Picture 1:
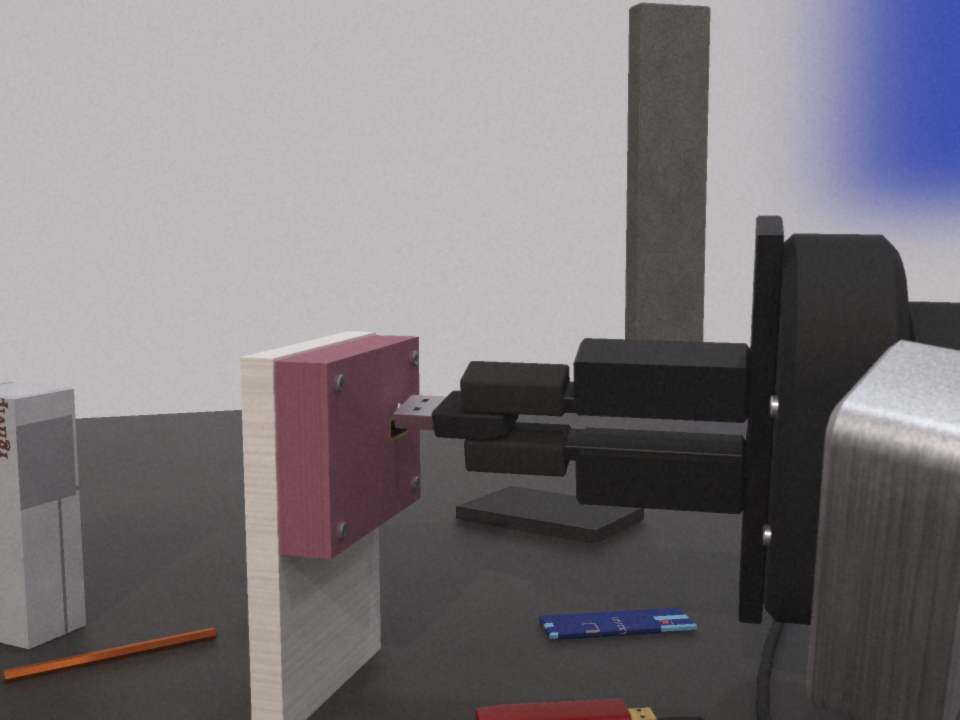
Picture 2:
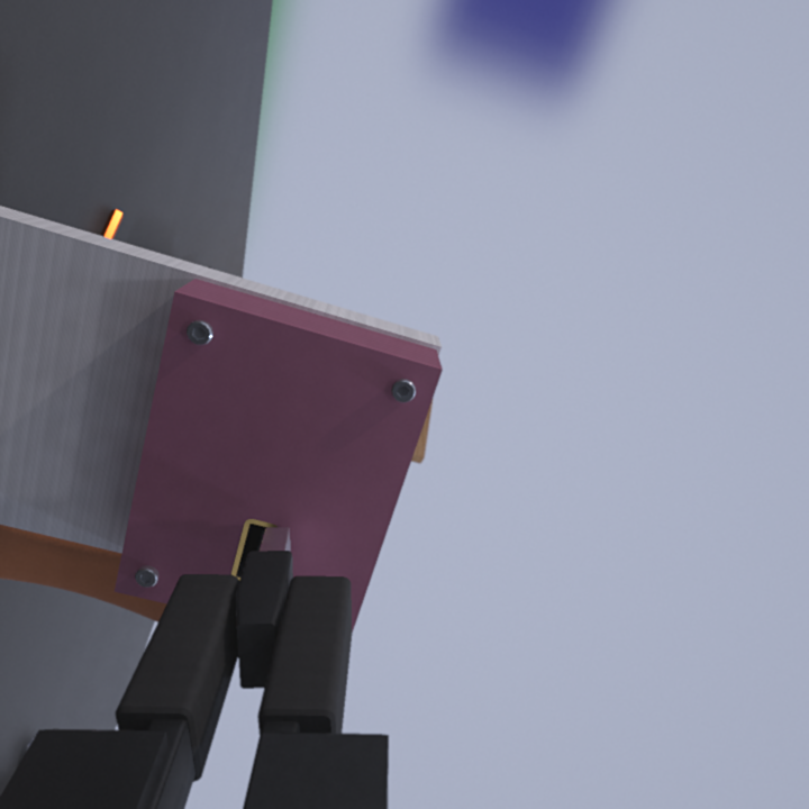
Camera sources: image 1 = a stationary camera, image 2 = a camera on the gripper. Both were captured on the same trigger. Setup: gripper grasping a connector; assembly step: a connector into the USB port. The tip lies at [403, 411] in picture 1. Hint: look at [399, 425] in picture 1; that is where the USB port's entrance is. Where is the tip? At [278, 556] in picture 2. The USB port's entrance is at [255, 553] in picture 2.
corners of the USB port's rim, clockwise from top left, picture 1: [390, 421], [407, 413], [407, 430], [391, 438]
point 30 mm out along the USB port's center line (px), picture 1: [504, 431]
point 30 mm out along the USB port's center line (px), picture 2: [220, 662]
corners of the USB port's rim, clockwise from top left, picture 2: [249, 522], [275, 529], [259, 582], [235, 576]
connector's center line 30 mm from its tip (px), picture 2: [258, 651]
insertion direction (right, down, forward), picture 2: [-0.03, -0.34, 0.94]
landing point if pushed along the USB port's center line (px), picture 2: [280, 550]
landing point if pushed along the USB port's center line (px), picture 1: [396, 410]
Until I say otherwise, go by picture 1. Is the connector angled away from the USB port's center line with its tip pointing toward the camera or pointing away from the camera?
away
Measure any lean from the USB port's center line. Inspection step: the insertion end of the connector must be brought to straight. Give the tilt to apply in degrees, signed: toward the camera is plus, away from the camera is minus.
6°
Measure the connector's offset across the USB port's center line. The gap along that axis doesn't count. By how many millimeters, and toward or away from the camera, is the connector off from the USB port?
2.7 mm toward the camera.
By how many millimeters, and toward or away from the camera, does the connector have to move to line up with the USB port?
2.7 mm away from the camera.
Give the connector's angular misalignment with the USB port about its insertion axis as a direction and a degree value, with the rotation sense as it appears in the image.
anticlockwise 16 deg
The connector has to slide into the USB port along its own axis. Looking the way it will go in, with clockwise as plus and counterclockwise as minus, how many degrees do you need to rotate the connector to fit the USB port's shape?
+16°
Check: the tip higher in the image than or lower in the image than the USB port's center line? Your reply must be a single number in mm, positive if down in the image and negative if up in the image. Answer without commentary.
-4.0
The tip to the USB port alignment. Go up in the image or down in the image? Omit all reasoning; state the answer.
down
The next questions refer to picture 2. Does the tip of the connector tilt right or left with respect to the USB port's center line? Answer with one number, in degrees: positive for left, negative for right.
+1
